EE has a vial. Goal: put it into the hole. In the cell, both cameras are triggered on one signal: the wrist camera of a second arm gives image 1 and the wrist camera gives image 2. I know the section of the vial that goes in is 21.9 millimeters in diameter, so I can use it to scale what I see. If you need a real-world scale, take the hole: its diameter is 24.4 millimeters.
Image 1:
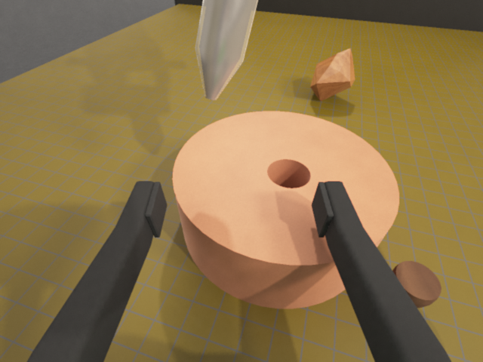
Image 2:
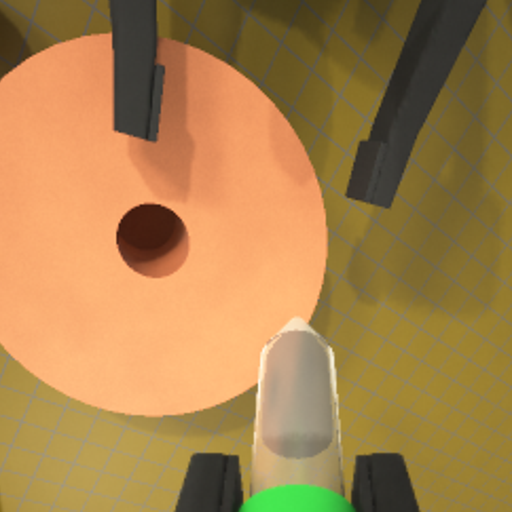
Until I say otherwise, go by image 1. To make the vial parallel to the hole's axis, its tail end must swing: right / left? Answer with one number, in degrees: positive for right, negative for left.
-13
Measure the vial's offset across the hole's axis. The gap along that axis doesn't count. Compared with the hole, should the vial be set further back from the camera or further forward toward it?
Further forward
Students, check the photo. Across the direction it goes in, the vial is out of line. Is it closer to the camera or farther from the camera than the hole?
Farther
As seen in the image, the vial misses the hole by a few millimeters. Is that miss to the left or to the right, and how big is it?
To the left, 42.8 mm
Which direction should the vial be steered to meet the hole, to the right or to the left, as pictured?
It should be steered to the right.
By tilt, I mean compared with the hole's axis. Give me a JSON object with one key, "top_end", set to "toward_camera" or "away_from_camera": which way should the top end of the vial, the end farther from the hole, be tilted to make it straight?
{"top_end": "toward_camera"}
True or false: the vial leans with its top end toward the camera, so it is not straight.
False
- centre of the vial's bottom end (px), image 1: (210, 98)
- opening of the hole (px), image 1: (288, 172)
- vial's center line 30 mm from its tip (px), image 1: (224, 28)
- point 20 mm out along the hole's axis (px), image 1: (294, 144)
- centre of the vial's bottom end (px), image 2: (297, 324)
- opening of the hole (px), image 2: (153, 242)
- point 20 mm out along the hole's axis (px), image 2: (159, 256)
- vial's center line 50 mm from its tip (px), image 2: (297, 433)
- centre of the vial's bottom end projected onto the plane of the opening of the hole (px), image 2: (264, 286)
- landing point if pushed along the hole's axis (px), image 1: (214, 163)
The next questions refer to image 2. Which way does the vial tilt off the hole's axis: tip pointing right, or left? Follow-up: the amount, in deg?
right, 18 degrees
